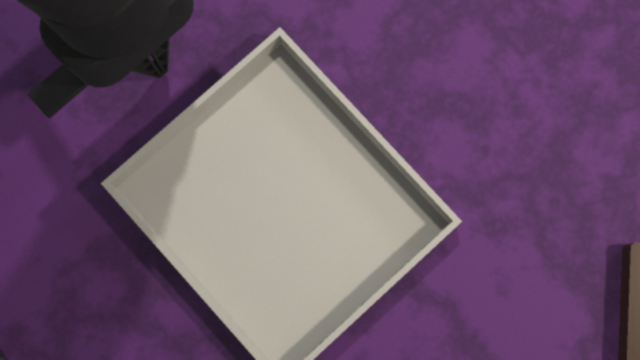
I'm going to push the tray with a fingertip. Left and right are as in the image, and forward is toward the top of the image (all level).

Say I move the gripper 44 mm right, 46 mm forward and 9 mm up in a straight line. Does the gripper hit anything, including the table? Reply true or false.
false
